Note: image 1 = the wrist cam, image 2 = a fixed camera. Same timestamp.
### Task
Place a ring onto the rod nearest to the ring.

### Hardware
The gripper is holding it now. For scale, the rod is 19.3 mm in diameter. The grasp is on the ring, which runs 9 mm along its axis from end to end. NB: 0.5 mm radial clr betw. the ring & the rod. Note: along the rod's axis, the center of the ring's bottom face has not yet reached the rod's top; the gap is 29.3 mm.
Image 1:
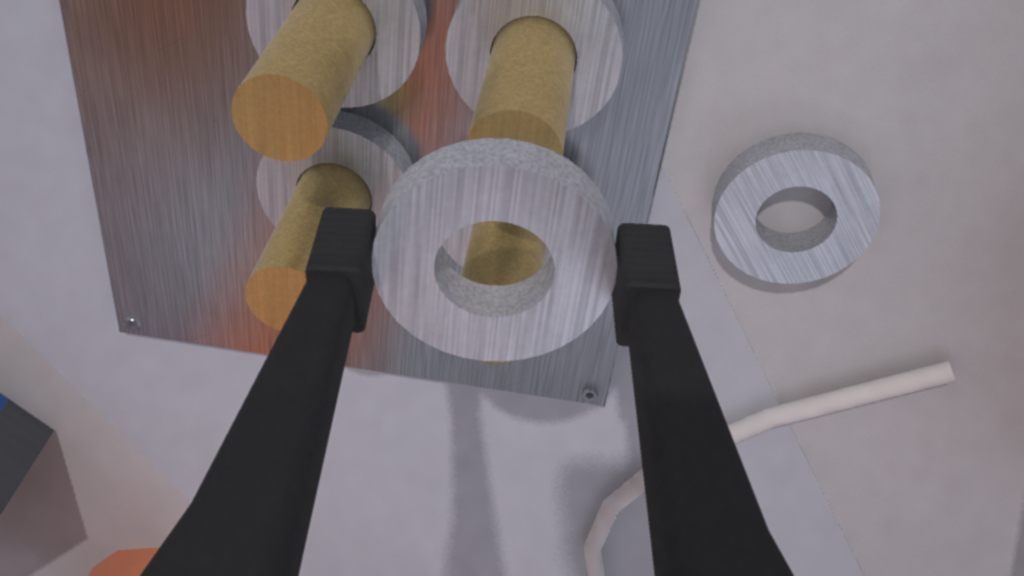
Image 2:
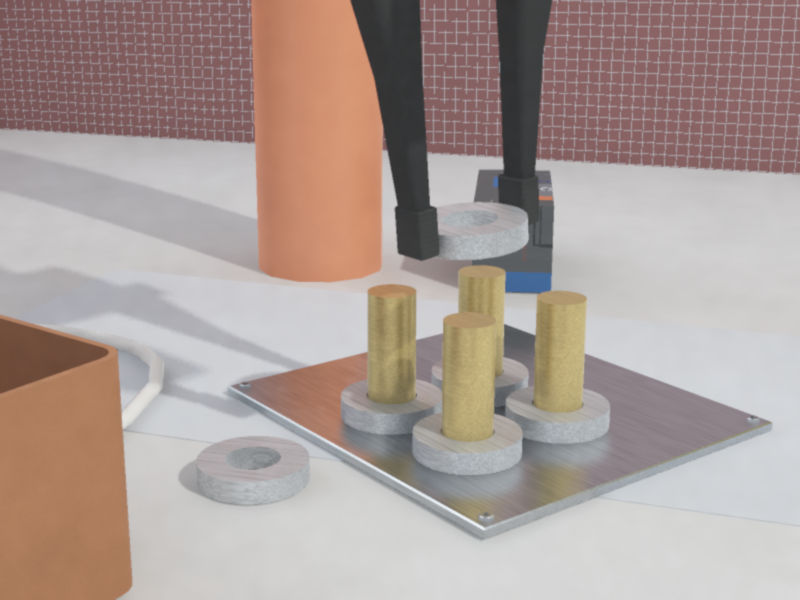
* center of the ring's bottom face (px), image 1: (495, 240)
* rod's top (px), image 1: (513, 153)
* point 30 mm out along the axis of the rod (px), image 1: (495, 242)
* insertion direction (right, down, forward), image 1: [0.11, -0.61, 0.78]
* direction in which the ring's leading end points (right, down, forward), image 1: [0.02, -0.62, 0.78]
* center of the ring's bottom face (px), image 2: (470, 242)
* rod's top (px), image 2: (469, 320)
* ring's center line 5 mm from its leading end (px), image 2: (470, 228)
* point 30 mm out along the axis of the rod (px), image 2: (471, 240)
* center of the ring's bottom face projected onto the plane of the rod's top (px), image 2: (469, 320)
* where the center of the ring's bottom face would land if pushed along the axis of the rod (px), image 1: (513, 154)

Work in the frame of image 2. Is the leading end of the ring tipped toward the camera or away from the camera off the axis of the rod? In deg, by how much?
away, 4°

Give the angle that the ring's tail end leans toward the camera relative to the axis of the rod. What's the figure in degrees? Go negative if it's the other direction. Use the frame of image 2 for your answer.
4

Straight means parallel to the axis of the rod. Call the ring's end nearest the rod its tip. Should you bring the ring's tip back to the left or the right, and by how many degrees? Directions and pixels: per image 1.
The right, 5°
